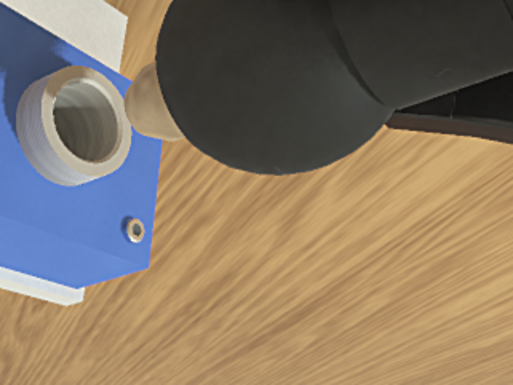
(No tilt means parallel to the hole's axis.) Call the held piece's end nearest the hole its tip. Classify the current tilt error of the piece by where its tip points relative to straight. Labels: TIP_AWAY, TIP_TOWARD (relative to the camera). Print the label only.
TIP_TOWARD

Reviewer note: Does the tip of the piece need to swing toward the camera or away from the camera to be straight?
The tip needs to swing 2° away from the camera.

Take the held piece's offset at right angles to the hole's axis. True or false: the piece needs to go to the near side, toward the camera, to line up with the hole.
False

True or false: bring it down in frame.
False

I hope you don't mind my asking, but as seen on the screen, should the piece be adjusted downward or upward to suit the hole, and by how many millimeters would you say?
Upward, 2.0 mm
